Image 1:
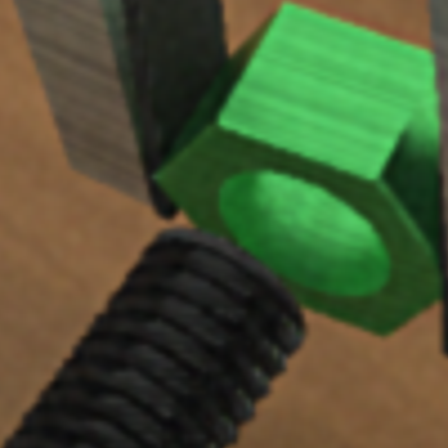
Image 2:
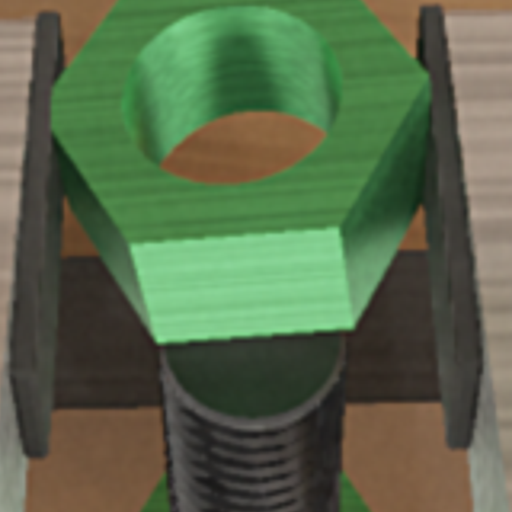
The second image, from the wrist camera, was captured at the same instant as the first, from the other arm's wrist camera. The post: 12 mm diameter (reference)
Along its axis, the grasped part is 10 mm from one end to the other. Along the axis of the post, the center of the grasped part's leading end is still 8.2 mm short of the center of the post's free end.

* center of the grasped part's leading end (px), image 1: (304, 235)
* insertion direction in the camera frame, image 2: [0.01, 0.71, 0.71]
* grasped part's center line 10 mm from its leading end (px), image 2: (232, 94)
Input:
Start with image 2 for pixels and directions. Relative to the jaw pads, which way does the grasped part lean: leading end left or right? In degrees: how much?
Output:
right, 6 deg
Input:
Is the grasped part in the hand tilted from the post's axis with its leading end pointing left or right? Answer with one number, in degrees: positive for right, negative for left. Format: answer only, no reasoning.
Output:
6
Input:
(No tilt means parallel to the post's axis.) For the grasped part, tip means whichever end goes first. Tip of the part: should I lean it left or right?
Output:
Left.
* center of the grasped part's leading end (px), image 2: (252, 195)
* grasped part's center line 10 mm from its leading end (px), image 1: (367, 120)
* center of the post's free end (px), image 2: (252, 337)
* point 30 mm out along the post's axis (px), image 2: (247, 21)
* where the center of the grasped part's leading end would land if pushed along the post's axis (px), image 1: (239, 327)
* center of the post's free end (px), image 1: (231, 286)
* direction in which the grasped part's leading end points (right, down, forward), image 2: [0.11, 0.70, 0.71]
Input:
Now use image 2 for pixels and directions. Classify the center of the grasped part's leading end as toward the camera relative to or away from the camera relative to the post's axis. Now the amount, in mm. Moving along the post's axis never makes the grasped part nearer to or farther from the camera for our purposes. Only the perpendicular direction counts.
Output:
away, 5 mm
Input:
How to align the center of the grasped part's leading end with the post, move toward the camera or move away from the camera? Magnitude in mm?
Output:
toward, 5 mm
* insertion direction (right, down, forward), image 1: [-0.51, 0.78, -0.37]
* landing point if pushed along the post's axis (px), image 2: (253, 271)
